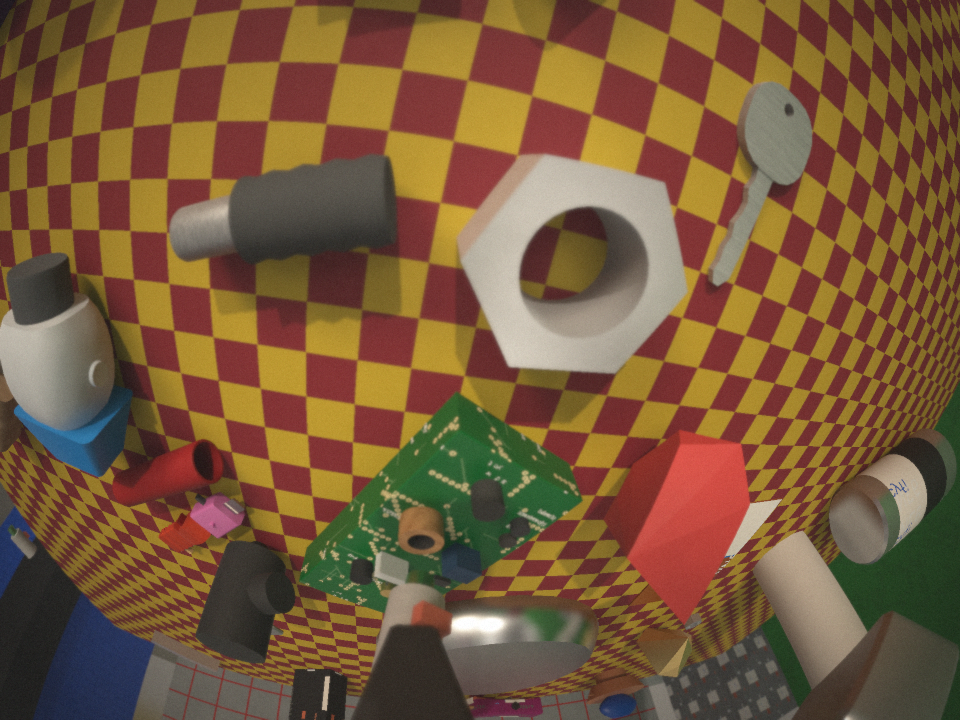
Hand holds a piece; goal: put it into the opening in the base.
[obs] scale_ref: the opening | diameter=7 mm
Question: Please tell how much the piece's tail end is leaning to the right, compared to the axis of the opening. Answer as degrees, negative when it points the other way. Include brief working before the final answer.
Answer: Leading end at (420, 578)
10 mm back along its center line: (415, 612)
If it were straight, that would be at (420, 615)
The difference has a component of 5.3 px to the left
At about 4.6 px/mm, that's 5.3 / 4.6 = 1.2 mm
Its tail end leans asin(1.2 / 10) = 7° that way, so its leading end points to the right
Final answer: -7

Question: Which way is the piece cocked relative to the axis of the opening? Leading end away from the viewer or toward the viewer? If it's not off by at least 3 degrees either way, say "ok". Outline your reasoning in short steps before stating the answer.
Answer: If it were straight, the piece would be seen about 61° from end-on
It's seen about 52° from end-on
Its tail end leans 61 - 52 = 9° toward the viewer, so its leading end points away from the viewer
Final answer: Away

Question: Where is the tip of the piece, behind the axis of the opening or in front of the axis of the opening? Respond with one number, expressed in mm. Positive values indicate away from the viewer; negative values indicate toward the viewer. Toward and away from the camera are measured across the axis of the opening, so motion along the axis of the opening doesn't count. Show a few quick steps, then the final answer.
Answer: Leading end at (420, 578), opening at (421, 542)
Gap along the axis ≈ 12.3 mm
Pushed straight in, it lands at (421, 537)
Its miss has a component of 4.9 px toward the viewer
Scale that way ≈ 2.17 px/mm
Offset = 4.9 / 2.17 = 2.3 mm
Final answer: -2.3

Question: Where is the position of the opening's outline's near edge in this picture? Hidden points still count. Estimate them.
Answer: (421, 534)

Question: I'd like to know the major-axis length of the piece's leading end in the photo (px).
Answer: 29 px

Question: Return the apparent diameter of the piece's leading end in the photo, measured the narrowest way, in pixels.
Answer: 17 px

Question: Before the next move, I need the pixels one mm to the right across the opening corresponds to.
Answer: 3.9

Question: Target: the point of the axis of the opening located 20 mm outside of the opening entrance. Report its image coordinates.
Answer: (420, 610)

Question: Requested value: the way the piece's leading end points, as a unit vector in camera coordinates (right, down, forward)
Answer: [0.01, -0.34, 0.94]

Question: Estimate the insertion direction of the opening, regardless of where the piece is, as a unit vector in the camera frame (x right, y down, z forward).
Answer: [-0.09, -0.48, 0.87]

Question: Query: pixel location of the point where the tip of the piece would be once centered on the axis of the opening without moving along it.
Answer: (420, 582)
